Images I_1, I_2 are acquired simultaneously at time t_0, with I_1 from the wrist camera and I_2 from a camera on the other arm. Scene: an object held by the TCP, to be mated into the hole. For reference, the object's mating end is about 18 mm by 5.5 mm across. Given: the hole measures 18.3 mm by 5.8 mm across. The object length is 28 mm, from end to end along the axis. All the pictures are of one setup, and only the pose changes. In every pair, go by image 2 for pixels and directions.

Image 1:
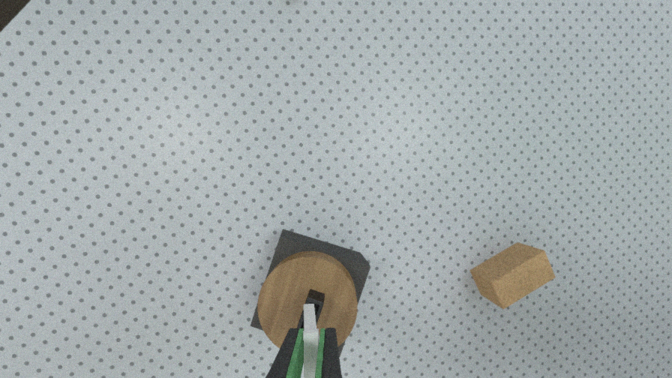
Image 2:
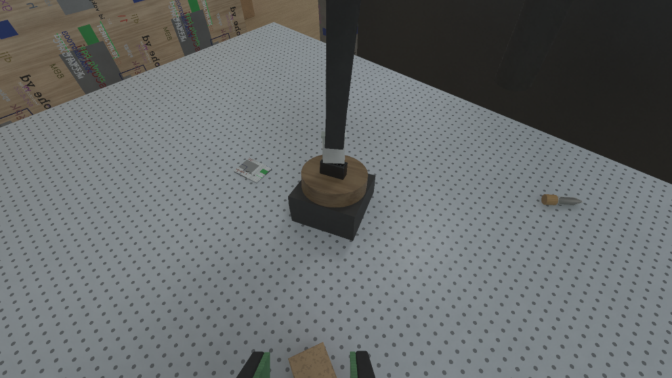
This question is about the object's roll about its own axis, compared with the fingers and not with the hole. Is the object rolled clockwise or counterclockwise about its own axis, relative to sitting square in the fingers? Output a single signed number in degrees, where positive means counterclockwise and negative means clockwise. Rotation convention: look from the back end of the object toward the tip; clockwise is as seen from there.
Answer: -0.1

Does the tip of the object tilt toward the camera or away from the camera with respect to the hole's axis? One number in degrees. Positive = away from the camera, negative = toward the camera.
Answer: 8.0
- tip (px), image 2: (333, 161)
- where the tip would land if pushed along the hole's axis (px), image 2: (333, 161)

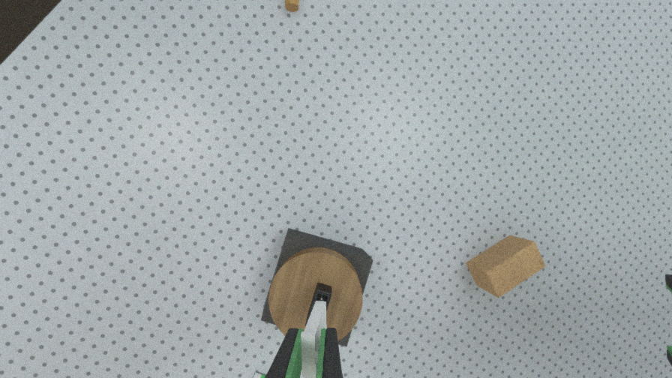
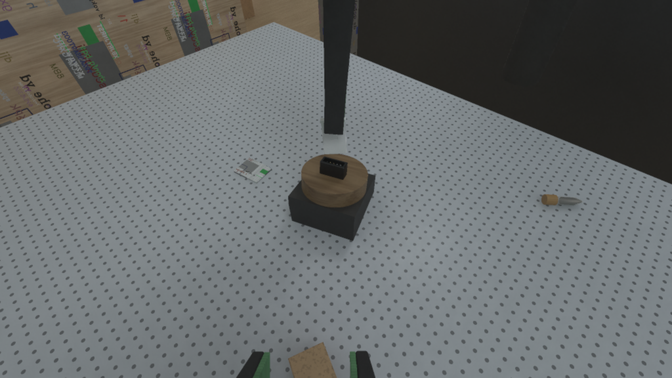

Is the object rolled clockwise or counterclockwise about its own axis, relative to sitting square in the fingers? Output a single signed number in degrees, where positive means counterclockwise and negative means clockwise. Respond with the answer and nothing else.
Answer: 0.4

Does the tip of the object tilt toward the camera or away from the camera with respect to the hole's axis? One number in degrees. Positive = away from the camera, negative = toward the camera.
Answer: -8.7
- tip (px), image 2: (335, 152)
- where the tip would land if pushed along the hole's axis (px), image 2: (335, 163)

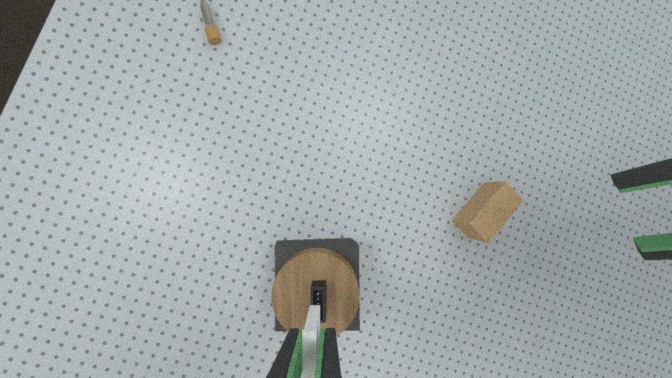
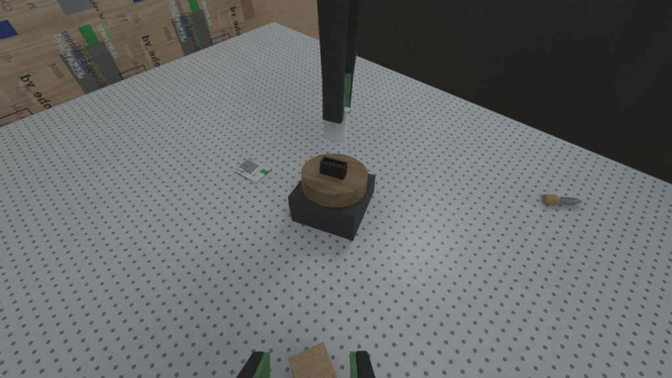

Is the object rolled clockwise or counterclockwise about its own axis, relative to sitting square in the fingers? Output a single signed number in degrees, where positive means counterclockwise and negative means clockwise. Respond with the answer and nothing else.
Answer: 0.0

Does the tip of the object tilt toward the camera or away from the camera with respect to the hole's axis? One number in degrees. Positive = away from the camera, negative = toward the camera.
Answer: 0.0
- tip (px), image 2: (334, 140)
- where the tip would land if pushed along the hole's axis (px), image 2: (333, 161)

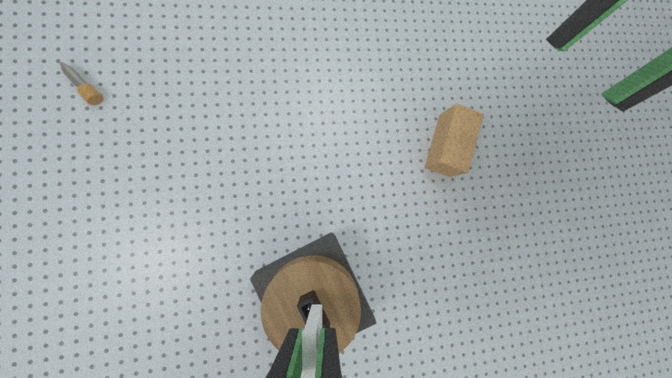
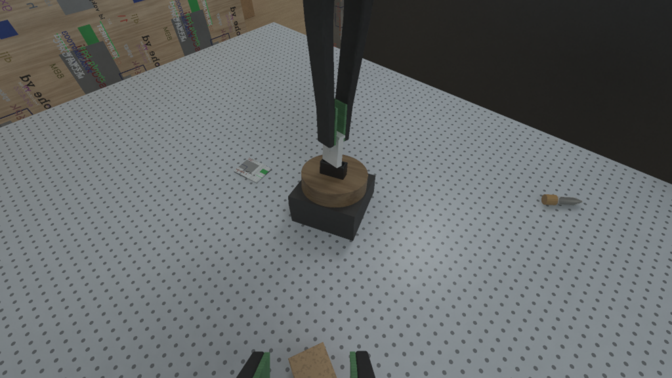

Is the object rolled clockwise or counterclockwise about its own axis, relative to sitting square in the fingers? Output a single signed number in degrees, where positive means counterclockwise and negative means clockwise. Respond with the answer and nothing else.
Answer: 0.0

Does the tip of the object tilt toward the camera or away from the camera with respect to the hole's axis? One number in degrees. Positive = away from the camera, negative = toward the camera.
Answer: -2.4
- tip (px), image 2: (331, 162)
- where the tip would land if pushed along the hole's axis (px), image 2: (331, 162)
